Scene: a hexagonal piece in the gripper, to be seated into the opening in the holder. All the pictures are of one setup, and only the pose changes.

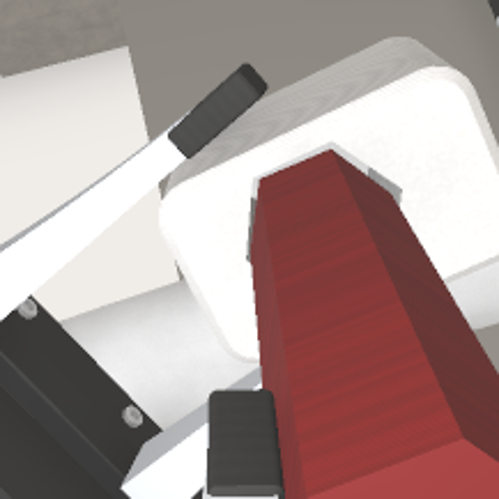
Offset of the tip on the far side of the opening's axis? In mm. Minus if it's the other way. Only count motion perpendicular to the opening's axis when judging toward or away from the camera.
-2.0

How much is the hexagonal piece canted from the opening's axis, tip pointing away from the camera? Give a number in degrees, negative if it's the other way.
-1

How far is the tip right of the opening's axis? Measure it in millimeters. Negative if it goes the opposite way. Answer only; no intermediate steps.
-0.4

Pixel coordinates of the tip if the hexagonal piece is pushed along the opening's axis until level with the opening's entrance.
[317, 214]

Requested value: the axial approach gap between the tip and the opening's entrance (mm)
5.0 mm

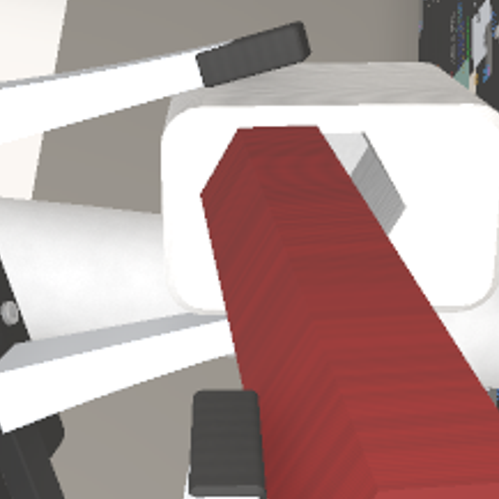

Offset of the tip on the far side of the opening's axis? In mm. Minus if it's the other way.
-5.0

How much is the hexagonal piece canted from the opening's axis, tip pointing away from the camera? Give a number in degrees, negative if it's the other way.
-6

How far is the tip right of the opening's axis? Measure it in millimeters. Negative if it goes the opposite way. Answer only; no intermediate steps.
-5.4

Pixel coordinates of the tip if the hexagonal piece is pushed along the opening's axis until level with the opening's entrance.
[276, 187]

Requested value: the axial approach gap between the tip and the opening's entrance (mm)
2.1 mm

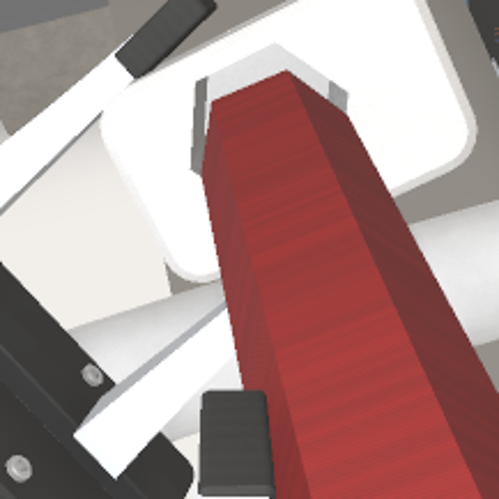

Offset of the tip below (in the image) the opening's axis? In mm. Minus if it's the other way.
1.0

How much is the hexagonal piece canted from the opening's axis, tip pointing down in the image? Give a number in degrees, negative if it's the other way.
-15

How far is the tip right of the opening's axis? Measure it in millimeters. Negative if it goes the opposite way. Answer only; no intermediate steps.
0.7

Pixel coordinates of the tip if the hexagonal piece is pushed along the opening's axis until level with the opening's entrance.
[273, 138]

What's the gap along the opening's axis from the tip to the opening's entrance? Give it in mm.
Hard to tell from nearly end-on: roughly 0 to 15 mm. A side view would help.

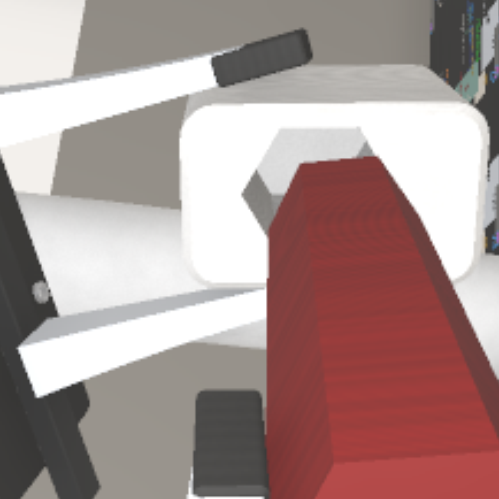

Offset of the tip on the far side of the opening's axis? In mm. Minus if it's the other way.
-0.9

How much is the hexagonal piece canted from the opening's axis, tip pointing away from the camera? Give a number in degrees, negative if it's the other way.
1

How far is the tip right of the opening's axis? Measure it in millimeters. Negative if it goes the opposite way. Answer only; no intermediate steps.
2.4

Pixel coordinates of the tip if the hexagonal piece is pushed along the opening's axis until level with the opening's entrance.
[330, 184]

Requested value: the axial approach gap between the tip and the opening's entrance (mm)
23.1 mm

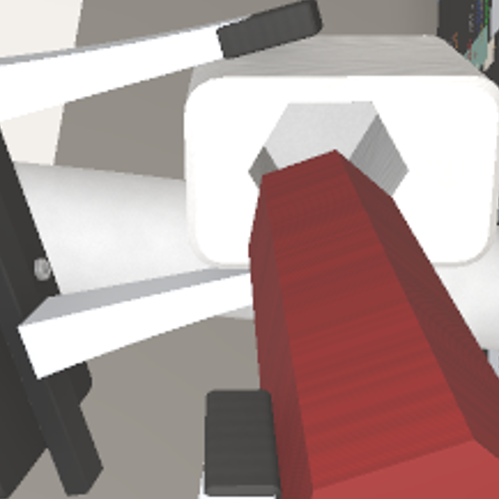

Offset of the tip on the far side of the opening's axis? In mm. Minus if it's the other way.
2.2

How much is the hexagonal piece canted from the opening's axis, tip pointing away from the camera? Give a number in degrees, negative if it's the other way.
1

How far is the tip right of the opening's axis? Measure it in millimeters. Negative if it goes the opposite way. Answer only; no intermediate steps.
-3.4

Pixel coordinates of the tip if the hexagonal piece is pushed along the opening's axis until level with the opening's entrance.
[311, 188]

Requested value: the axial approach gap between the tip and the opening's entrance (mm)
18.0 mm

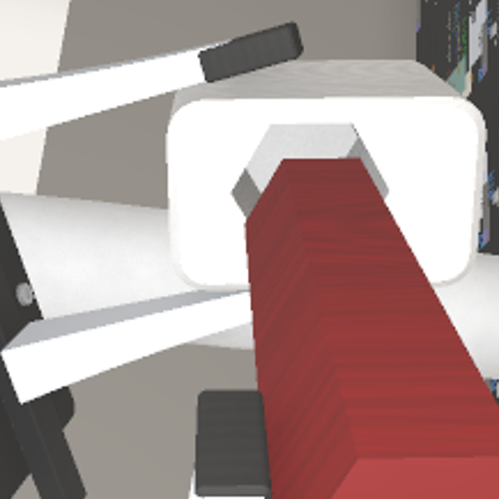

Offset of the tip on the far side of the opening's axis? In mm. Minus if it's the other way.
0.0

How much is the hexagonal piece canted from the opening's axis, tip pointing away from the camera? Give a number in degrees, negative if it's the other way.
0

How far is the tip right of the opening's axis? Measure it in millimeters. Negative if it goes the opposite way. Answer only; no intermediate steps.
0.0

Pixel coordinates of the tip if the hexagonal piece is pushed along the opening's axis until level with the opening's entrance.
[310, 192]

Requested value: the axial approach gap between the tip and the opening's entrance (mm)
17.8 mm
